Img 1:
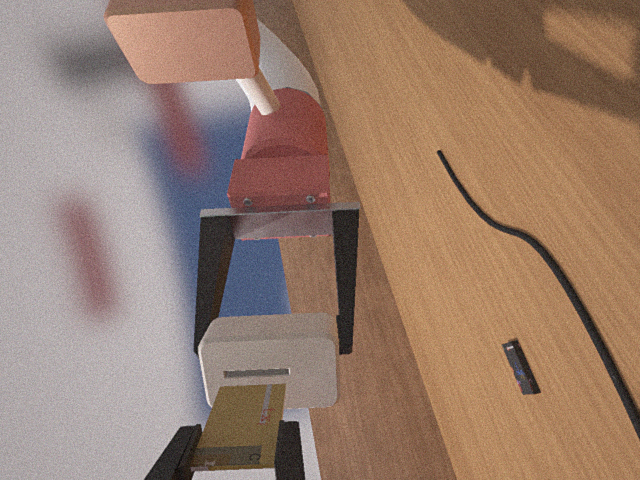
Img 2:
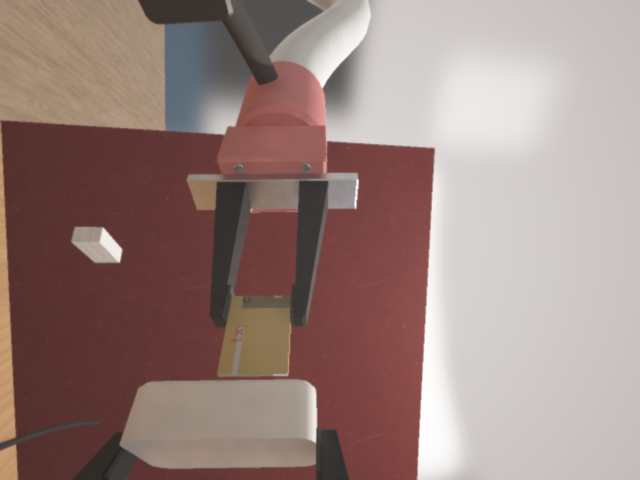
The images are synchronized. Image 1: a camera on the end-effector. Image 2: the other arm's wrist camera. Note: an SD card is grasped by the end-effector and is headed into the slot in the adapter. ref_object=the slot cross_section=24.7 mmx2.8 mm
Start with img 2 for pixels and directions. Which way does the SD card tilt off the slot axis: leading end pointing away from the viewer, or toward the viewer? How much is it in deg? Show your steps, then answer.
Leading end at (252, 375)
30 mm back along its center line: (261, 301)
If it were straight, that would be at (261, 301)
The difference has a component of 0.0 px away from the viewer
At about 1.39 px/mm, that's 0.0 / 1.39 = 0.0 mm
Its rear end leans asin(0.0 / 30) = 0° that way
=> 0°
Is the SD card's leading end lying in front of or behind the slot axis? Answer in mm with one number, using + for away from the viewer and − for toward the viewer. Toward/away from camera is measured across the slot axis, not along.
0.0
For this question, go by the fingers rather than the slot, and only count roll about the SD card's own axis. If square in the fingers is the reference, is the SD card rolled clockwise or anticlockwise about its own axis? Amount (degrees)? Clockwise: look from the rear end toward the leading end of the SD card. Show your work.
Across its leading end, its midline runs from (217, 375) to (287, 374)
Square in the fingers, that would run from (217, 375) to (287, 374)
So it's rolled about 0°
=> 0°
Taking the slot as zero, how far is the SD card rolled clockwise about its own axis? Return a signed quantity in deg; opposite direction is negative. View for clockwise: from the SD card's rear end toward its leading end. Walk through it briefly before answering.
Across its leading end, its midline runs from (217, 375) to (287, 374)
Matched to the slot, that would run from (217, 375) to (287, 374)
So it's rolled about 0°
=> 0
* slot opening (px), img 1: (256, 373)
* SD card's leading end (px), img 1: (253, 386)
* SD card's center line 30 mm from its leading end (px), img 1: (234, 461)
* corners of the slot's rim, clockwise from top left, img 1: (224, 371), (288, 369), (289, 375), (225, 377)
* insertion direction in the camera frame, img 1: [-0.01, -0.30, 0.95]
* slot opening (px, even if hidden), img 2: (250, 397)
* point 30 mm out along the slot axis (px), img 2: (259, 317)
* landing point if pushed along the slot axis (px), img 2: (250, 397)
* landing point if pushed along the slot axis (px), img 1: (256, 373)
